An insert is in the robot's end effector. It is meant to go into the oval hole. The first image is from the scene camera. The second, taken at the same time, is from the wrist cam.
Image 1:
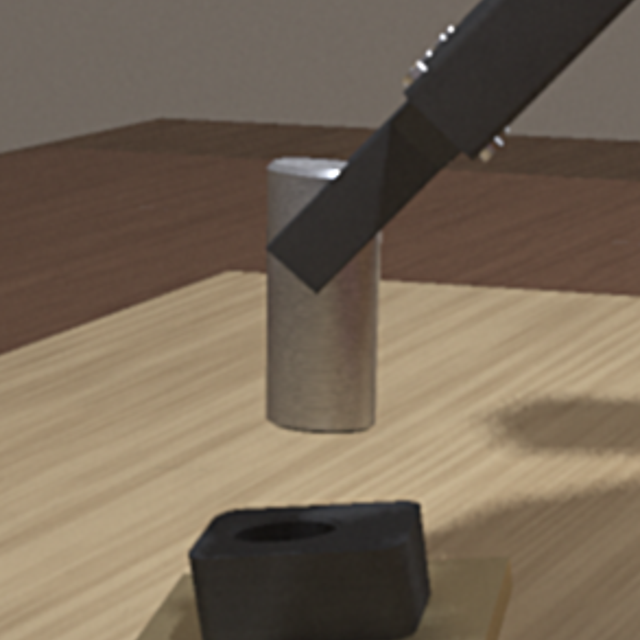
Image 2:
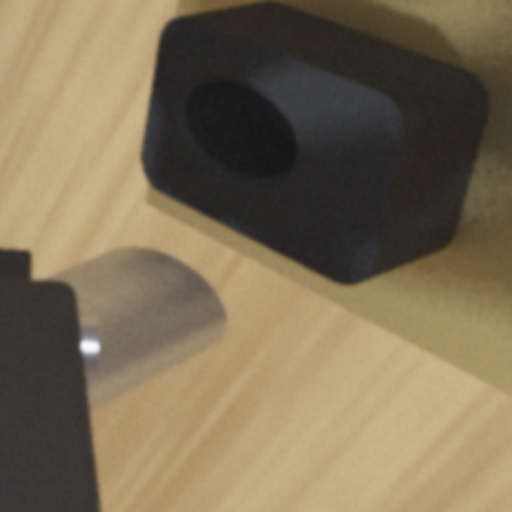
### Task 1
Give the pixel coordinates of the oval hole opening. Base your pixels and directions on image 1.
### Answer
(284,528)
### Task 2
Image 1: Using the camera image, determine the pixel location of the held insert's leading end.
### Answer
(320,425)
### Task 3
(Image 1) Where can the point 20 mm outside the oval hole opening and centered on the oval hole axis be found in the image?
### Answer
(271,436)
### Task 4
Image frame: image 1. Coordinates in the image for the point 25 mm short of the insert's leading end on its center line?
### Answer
(323,300)
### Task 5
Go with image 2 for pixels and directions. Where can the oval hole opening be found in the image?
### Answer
(234,130)
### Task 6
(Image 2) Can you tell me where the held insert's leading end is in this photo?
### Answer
(164,296)
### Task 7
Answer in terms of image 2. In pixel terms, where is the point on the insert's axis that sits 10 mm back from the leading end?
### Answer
(118,318)
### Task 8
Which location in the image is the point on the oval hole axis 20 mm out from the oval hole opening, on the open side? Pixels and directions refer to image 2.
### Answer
(137,156)
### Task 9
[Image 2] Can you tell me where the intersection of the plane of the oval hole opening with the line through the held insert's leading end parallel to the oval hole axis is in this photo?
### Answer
(290,250)
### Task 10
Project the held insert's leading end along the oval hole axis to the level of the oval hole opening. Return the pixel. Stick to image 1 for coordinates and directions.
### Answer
(337,549)
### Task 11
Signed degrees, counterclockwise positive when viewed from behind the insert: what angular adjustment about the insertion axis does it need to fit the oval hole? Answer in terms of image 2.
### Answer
-3
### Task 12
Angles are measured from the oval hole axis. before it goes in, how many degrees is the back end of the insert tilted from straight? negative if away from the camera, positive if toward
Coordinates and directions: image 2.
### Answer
+7°
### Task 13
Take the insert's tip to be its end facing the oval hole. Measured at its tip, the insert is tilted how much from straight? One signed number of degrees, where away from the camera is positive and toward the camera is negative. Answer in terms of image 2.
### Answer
+7°
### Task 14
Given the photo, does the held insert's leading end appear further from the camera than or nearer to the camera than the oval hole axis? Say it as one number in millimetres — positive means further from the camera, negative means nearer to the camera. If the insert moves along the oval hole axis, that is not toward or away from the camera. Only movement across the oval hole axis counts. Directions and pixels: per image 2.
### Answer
-3.2
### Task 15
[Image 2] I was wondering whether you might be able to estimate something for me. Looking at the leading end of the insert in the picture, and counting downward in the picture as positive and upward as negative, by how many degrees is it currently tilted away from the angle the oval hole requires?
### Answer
-3°
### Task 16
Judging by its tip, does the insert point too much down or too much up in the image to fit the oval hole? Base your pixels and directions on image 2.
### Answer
up
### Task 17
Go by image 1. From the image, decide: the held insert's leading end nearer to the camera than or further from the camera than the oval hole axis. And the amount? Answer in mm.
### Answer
16.4 mm nearer
